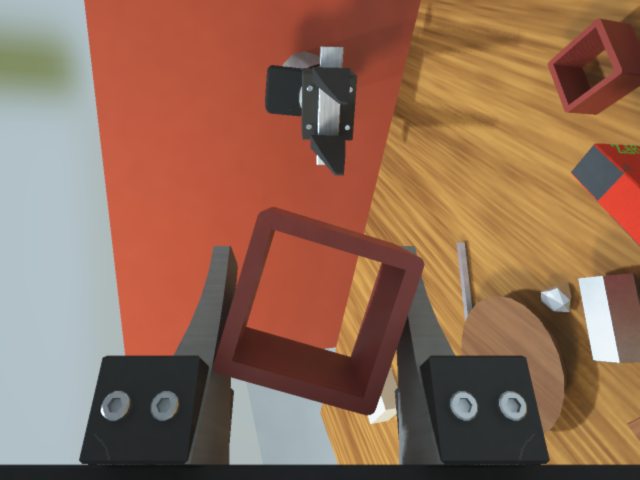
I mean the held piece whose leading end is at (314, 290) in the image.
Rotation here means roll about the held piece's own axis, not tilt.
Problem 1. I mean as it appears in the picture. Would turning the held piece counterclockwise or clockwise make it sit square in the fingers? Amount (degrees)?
Counterclockwise, 17 degrees

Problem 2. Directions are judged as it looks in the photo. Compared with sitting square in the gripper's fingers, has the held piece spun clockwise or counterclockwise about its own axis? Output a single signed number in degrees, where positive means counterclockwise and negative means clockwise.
-17

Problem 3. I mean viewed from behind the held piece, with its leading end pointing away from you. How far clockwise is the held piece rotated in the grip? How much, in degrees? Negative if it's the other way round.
+17

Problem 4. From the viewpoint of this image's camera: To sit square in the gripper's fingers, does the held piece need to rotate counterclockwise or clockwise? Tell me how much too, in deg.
Counterclockwise, 17 degrees
